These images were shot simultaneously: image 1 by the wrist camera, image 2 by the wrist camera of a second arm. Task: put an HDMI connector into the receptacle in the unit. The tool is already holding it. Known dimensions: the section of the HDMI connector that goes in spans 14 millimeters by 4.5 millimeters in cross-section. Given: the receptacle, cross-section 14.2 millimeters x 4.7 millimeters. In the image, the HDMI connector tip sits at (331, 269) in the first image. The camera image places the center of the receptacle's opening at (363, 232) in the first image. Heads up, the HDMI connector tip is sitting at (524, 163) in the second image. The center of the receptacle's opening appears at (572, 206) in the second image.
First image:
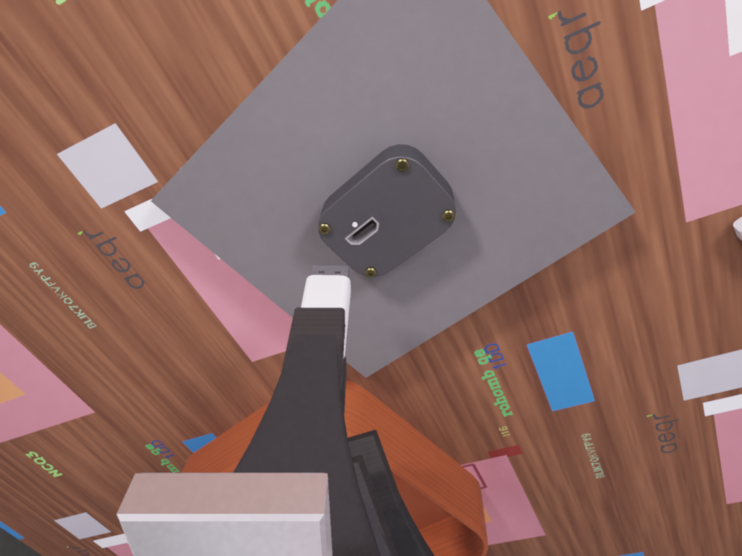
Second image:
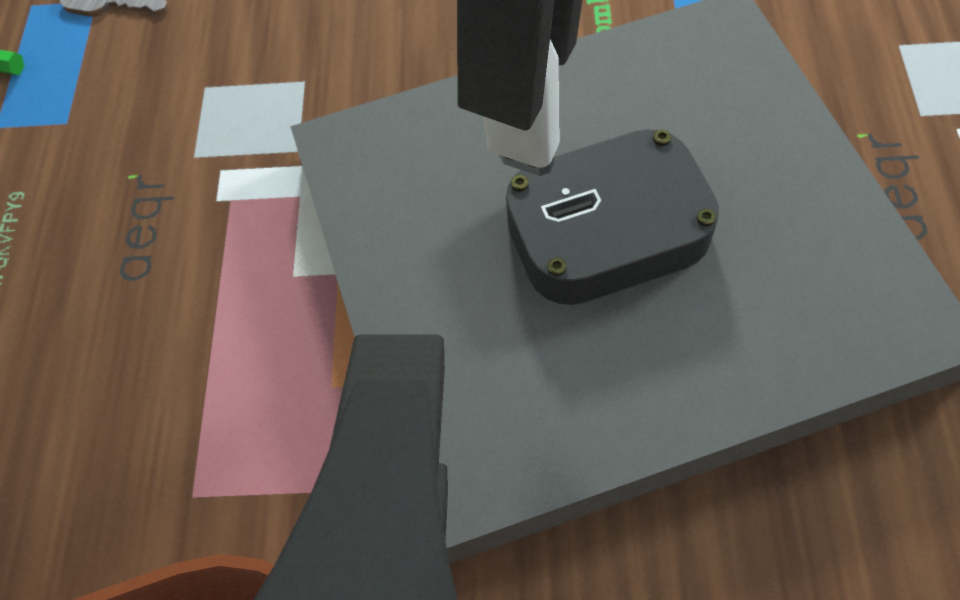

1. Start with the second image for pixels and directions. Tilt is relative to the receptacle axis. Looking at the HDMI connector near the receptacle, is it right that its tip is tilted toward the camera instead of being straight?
No
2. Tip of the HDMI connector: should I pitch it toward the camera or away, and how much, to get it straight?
Toward, 6°
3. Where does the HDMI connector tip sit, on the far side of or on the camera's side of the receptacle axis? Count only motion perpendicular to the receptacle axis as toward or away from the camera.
Camera's side
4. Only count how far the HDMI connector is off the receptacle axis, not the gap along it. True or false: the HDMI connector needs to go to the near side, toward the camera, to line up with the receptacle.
False
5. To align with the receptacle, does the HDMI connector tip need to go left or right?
Right
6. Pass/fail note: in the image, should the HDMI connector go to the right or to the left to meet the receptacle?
To the right
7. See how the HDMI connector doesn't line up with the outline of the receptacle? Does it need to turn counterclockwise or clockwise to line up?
counterclockwise
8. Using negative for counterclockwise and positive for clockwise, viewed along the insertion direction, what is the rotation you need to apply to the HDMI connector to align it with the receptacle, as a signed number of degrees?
-43°
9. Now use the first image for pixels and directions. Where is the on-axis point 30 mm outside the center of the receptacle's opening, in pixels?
(357, 272)
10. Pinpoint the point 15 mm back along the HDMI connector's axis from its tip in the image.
(327, 295)
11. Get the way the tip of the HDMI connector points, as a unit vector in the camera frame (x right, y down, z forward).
[0.04, -0.65, 0.76]
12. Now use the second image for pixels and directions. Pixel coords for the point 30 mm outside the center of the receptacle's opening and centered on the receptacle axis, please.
(575, 136)
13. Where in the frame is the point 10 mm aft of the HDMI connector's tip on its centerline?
(523, 141)
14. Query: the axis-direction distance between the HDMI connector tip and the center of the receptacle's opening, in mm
20.7 mm
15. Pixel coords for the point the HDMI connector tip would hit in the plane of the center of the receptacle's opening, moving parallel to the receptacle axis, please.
(526, 209)
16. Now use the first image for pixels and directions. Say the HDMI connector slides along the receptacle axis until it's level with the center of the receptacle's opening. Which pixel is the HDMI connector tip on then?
(336, 242)
